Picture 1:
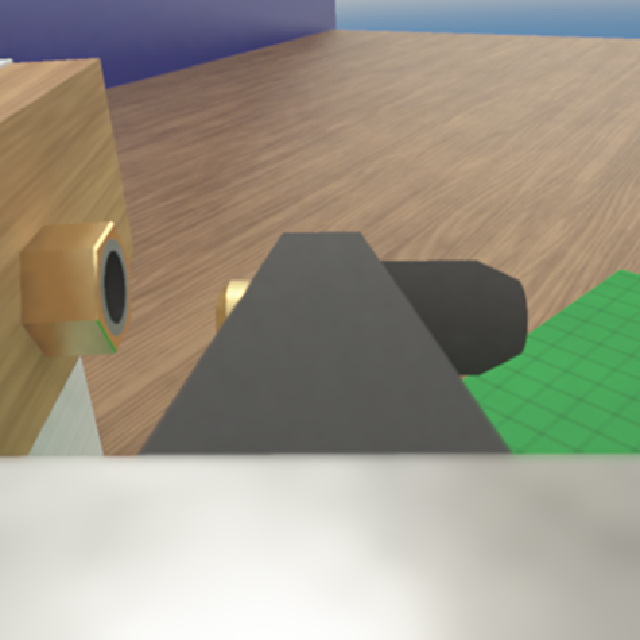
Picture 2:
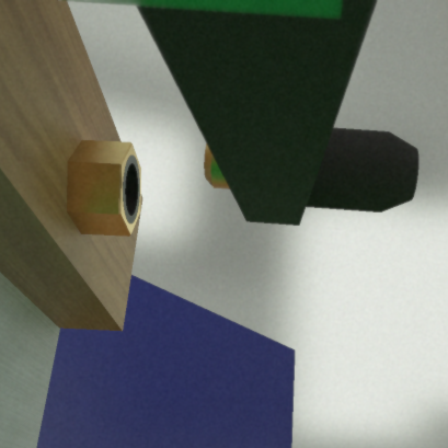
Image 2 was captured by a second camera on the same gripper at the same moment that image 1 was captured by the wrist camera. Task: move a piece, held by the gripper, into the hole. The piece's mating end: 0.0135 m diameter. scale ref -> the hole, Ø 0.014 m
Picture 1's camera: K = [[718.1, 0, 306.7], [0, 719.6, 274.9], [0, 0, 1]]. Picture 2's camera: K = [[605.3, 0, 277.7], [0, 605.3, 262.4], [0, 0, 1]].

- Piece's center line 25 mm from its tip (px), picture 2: [309, 167]
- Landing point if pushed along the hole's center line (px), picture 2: [118, 155]
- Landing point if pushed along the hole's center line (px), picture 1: [92, 326]
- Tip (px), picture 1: [219, 320]
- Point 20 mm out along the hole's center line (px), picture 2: [206, 193]
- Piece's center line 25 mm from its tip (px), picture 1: [367, 318]
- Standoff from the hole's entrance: 21.6 mm
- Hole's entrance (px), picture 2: [131, 189]
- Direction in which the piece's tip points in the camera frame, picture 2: [-1.00, -0.08, 0.03]
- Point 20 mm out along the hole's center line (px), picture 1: [220, 281]
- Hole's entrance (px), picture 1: [115, 287]
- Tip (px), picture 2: [207, 159]
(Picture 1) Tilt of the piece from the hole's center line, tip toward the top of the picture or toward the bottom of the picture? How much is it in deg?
2° up
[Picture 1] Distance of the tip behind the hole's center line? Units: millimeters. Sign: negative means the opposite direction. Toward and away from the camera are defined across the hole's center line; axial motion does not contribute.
-13.9
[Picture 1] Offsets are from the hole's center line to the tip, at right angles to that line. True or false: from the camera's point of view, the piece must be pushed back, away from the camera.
True
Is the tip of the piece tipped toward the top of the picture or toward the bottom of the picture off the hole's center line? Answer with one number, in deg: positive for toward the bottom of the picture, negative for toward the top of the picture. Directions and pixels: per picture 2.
-2
